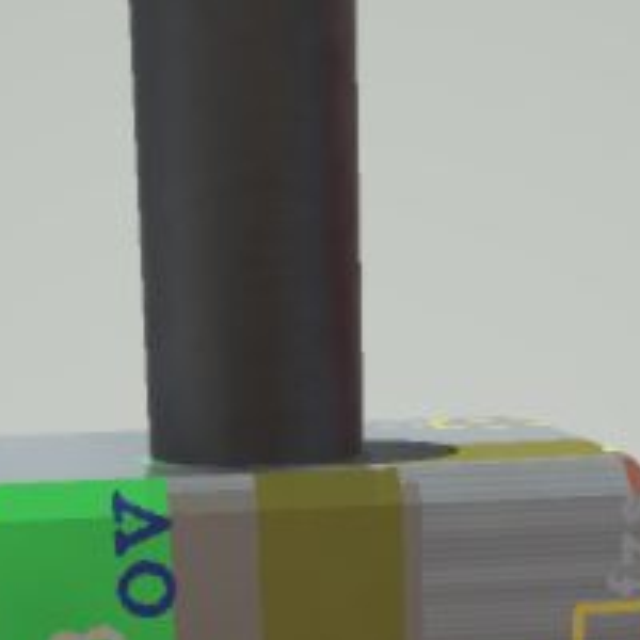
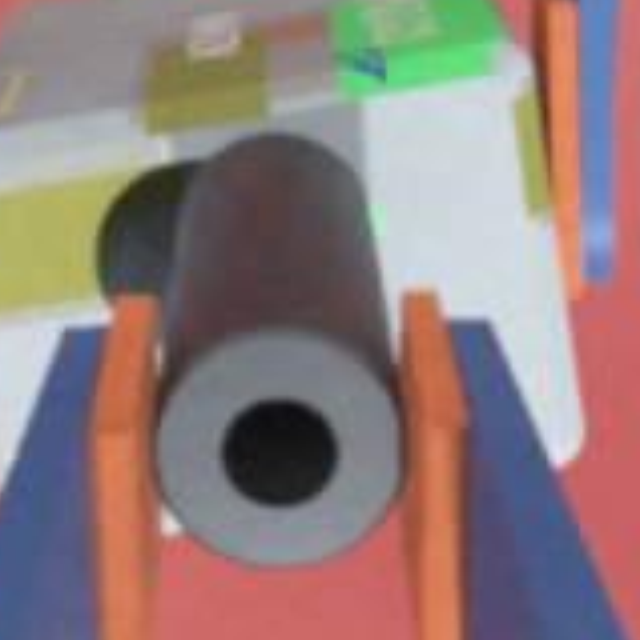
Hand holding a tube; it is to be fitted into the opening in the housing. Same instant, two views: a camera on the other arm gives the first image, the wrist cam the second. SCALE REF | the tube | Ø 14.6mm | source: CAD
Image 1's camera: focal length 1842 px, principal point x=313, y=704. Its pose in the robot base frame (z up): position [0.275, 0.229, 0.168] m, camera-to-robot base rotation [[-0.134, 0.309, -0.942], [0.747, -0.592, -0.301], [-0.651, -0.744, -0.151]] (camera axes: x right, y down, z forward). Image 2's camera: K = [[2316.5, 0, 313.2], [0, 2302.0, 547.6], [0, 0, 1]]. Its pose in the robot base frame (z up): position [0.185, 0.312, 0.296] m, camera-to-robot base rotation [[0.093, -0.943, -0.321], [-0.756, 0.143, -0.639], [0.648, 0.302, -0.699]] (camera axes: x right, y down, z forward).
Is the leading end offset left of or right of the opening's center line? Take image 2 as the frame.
right
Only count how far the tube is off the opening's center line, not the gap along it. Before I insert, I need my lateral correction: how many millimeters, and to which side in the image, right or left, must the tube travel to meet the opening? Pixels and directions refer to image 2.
6.1 mm, left
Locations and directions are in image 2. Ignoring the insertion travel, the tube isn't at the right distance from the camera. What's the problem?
It's too close to the camera.
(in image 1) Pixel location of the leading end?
x=257, y=453
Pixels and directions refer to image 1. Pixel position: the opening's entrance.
x=348, y=451
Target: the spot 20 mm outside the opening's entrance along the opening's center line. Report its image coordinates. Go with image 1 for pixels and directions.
x=342, y=152
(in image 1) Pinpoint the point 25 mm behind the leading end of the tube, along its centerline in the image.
x=244, y=68
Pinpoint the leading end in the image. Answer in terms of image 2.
x=275, y=226
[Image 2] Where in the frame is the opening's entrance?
x=194, y=258
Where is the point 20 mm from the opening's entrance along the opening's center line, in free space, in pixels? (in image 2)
x=186, y=336
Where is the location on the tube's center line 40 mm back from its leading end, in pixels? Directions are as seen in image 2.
x=278, y=396
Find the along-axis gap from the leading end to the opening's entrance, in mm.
0.3 mm
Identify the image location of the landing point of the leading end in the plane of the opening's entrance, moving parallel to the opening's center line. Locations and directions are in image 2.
x=275, y=225
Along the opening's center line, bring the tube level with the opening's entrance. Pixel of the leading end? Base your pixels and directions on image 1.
x=257, y=458
